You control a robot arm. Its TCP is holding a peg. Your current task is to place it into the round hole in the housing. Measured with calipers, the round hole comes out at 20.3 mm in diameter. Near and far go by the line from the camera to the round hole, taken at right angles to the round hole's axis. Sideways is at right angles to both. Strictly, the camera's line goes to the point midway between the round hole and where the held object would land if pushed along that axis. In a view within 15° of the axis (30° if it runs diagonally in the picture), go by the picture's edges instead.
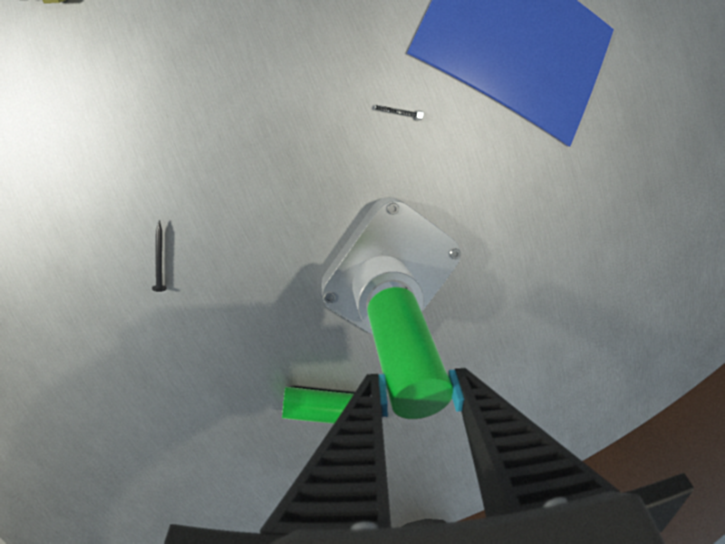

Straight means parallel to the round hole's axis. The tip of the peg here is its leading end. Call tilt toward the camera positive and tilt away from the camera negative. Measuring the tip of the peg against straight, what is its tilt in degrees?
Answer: +16°
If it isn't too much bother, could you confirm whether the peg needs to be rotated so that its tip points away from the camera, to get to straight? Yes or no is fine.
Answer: Yes
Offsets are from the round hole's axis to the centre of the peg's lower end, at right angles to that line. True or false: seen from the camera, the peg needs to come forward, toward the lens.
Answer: False
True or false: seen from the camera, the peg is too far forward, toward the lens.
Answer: True
